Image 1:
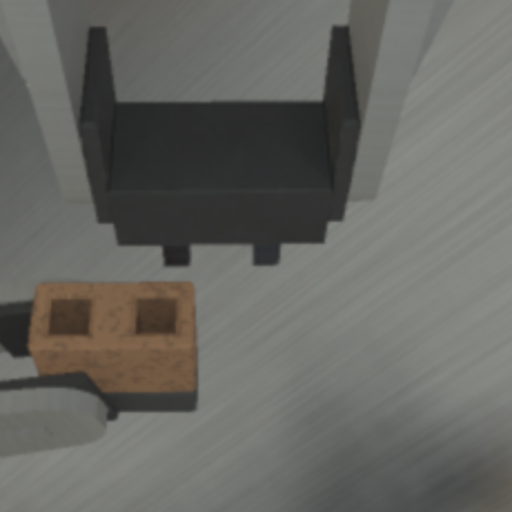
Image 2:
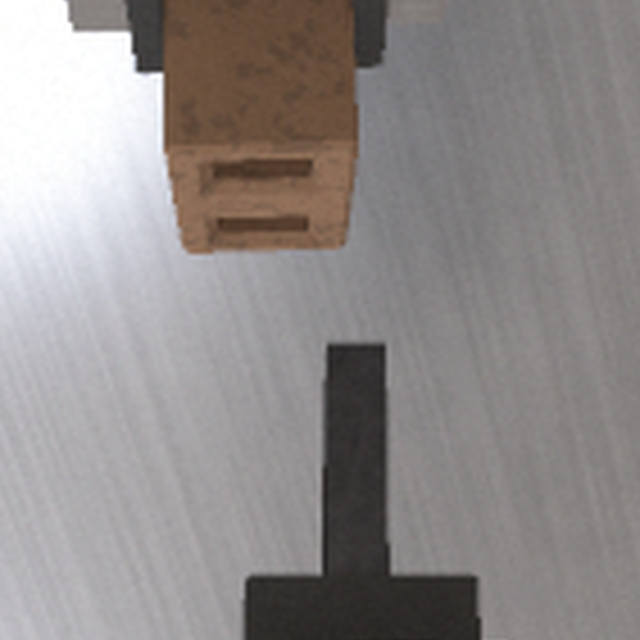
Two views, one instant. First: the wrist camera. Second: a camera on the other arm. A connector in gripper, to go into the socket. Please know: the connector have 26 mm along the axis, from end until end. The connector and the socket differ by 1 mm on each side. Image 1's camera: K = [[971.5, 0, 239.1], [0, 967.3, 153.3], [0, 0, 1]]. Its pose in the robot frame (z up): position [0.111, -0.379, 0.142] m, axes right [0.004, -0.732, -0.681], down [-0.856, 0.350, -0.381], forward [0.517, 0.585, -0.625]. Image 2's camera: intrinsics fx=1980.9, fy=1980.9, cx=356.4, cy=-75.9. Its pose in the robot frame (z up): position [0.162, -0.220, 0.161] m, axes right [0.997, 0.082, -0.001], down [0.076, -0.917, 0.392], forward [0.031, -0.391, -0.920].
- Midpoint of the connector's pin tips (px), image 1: [221, 254]
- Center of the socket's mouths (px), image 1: [112, 313]
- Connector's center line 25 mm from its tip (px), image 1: [220, 149]
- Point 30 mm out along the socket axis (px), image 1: [87, 190]
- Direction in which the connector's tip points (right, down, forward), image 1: [-0.01, 0.57, 0.82]
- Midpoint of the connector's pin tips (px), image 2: [352, 366]
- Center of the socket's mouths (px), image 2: [263, 206]
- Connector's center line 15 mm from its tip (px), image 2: [354, 614]
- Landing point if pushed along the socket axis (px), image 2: [347, 264]
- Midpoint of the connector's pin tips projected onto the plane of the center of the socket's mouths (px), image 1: [221, 278]
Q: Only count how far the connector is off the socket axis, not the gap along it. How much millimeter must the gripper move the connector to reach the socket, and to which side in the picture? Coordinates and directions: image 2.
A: 5.0 mm to the left
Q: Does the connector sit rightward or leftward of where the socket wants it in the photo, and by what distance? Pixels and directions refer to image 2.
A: Rightward, 5.0 mm
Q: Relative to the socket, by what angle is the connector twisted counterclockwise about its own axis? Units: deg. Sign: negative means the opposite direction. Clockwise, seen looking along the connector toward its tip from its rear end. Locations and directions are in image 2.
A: 0
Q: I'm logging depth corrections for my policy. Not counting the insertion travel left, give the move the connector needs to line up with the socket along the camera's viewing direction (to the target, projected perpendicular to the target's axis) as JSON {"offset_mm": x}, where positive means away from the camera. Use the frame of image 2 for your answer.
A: {"offset_mm": -15.3}
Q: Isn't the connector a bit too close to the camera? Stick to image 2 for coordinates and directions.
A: No
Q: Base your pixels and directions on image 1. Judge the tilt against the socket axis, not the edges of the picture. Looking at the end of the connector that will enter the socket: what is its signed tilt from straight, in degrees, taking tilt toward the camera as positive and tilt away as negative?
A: -2°
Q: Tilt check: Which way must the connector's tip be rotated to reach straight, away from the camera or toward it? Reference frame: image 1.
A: The tip must be rotated 2° toward the camera.
